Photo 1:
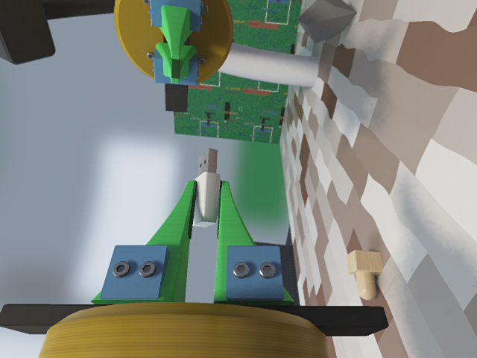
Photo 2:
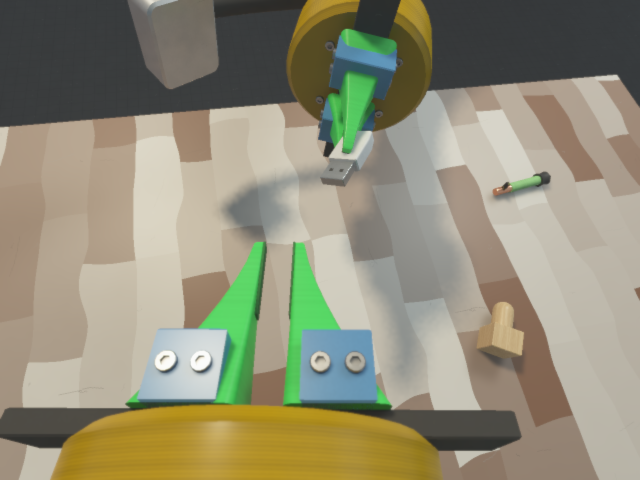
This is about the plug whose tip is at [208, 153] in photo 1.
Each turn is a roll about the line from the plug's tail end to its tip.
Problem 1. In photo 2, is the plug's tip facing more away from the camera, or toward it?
Toward

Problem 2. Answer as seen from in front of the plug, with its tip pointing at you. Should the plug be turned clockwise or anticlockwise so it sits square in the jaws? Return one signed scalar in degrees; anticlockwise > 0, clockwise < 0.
-29

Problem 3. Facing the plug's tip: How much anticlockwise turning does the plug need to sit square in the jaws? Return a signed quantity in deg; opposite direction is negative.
-29
